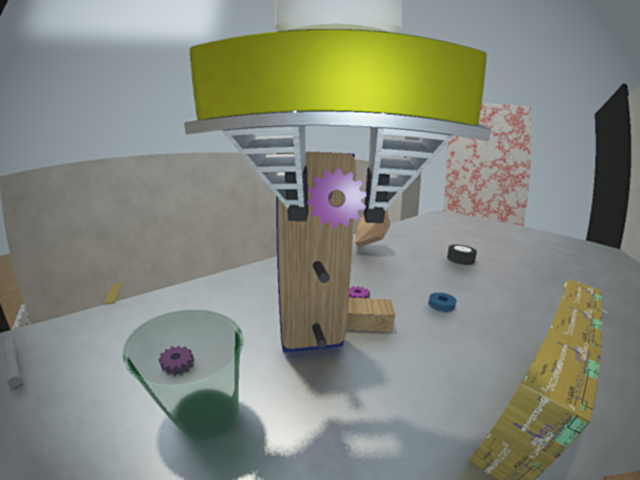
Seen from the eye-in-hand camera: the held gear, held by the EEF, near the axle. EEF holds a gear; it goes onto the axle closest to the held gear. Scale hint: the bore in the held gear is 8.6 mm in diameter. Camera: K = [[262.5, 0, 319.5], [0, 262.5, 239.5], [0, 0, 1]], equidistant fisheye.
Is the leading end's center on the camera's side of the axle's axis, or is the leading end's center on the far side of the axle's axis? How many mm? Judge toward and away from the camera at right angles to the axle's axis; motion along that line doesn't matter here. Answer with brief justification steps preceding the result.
Leading end at (336, 197), axle at (327, 194)
Gap along the axis ≈ 12.3 mm
Pushed straight on, it lands at (330, 195)
Its miss has a component of 3.4 px away from the camera
Scale that way ≈ 1.76 px/mm
Offset = 3.4 / 1.76 = 1.9 mm
So: 1.9 mm to the far side
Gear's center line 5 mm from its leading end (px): (336, 198)
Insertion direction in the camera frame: [-0.21, -0.26, 0.94]
